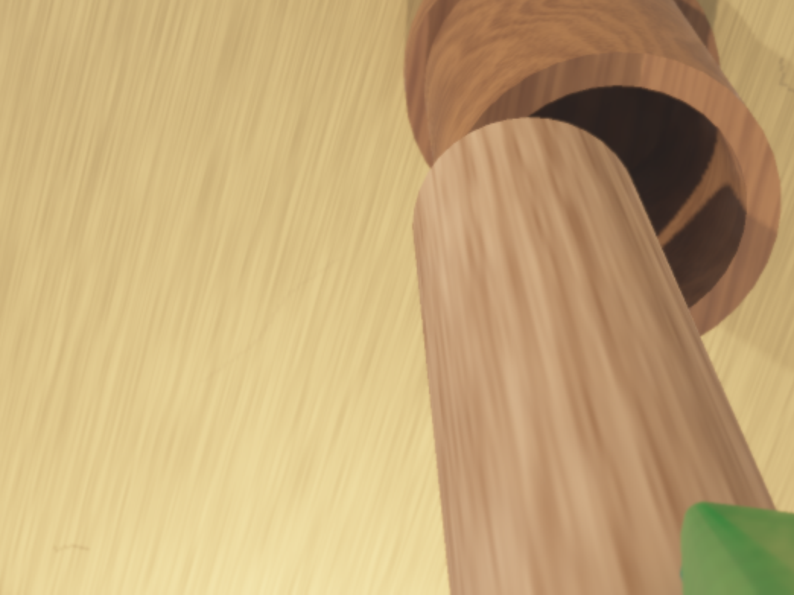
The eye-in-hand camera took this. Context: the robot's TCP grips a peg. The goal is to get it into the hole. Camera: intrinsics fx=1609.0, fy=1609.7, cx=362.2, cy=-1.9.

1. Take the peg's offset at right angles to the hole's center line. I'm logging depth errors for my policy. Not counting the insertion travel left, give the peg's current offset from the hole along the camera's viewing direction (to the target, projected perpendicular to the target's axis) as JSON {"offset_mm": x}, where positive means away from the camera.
{"offset_mm": -4.4}

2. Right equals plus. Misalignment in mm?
-7.2 mm

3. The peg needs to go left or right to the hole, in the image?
Right

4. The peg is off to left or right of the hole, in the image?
Left
